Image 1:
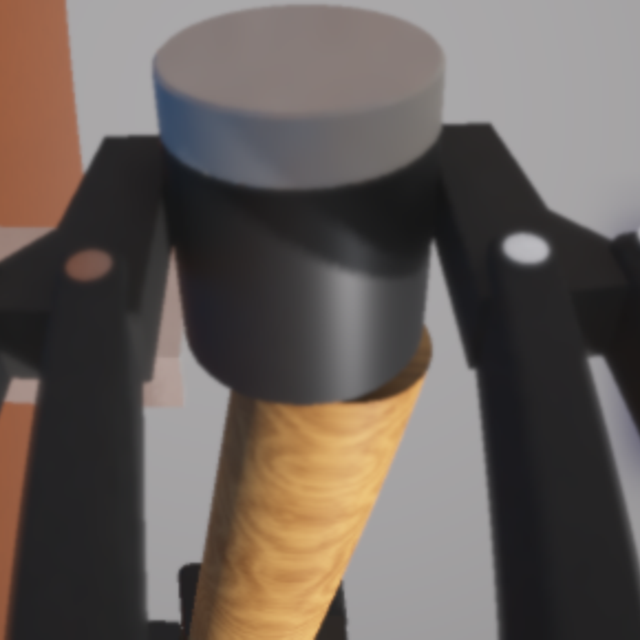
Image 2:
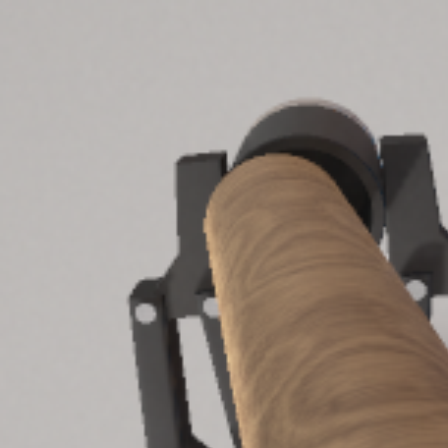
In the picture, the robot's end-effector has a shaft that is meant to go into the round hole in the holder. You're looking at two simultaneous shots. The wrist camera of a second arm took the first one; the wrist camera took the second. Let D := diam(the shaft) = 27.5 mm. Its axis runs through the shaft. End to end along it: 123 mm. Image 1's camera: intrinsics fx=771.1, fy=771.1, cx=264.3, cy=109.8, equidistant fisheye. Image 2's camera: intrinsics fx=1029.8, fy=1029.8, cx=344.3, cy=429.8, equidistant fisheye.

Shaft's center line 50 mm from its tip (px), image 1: [283, 524]
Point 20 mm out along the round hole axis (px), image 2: [296, 249]

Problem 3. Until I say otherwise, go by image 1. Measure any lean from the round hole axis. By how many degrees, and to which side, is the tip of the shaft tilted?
10° to the right
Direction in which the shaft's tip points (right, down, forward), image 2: [-0.17, -0.46, 0.87]
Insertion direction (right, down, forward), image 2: [0.00, -0.48, 0.88]
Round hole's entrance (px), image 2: [301, 217]
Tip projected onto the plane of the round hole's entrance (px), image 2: [277, 219]
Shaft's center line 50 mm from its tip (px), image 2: [313, 315]
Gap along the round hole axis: 2.6 mm
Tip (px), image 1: [338, 332]
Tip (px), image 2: [276, 223]
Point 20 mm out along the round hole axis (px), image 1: [305, 414]

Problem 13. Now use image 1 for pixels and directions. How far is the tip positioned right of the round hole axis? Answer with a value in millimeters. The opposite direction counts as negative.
4.8

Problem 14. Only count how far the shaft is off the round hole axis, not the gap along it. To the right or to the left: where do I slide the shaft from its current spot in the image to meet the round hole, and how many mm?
To the left, 4.8 mm
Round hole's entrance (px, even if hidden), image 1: [304, 319]
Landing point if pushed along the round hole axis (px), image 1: [338, 318]
